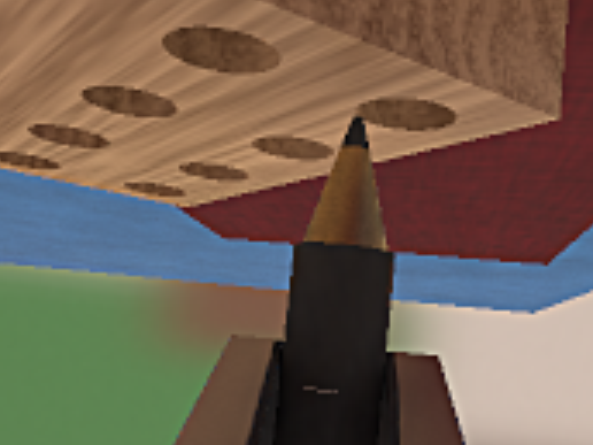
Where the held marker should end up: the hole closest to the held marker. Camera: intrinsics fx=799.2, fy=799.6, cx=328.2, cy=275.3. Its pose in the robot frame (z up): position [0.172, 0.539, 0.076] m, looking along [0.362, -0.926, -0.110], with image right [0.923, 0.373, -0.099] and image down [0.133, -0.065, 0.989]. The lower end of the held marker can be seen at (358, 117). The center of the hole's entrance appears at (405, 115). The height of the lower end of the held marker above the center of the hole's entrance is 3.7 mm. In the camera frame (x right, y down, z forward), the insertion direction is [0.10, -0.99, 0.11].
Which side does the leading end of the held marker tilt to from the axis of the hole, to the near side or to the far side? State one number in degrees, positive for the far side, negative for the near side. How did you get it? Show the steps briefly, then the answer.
If it were straight, the held marker would be seen about 72° from end-on
It's seen about 74° from end-on
Its tail end leans 74 - 72 = 2° to the far side, so its leading end points to the near side
Answer: -2
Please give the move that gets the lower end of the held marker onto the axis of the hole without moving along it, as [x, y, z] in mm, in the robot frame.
[10.6, -4.1, 0.0]
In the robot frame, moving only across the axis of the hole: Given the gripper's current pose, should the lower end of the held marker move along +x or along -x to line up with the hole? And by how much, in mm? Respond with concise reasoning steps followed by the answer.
Move right ≈ 8.0 mm, along [0.91, 0.41, 0.00]
Move to the far side ≈ 8.1 mm, along [0.41, -0.91, 0.00]
x: 8.0 × 0.91 + 8.1 × 0.41 = 10.6 mm
Answer: +x, 10.6 mm
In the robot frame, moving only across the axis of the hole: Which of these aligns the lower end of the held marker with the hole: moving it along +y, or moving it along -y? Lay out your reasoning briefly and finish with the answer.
Move right ≈ 8.0 mm, along [0.91, 0.41, 0.00]
Move to the far side ≈ 8.1 mm, along [0.41, -0.91, 0.00]
y: 8.0 × 0.41 + 8.1 × -0.91 = -4.1 mm
Answer: -y
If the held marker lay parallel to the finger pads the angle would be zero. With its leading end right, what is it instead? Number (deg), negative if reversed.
0
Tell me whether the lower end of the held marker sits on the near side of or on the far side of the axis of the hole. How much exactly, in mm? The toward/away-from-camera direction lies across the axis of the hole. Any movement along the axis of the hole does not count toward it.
near side, 8.1 mm
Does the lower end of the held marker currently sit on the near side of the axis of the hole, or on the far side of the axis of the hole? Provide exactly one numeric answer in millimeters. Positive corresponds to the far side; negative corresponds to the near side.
-8.1
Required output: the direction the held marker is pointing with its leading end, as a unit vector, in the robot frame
[-0.01, 0.03, -1.00]
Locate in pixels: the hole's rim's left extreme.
(355, 110)
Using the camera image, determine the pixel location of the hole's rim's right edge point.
(456, 119)
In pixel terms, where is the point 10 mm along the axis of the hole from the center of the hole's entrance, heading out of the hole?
(400, 171)
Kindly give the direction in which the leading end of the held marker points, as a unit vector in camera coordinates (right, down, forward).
[0.10, -0.99, 0.08]
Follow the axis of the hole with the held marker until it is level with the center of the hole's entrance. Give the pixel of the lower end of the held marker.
(360, 95)
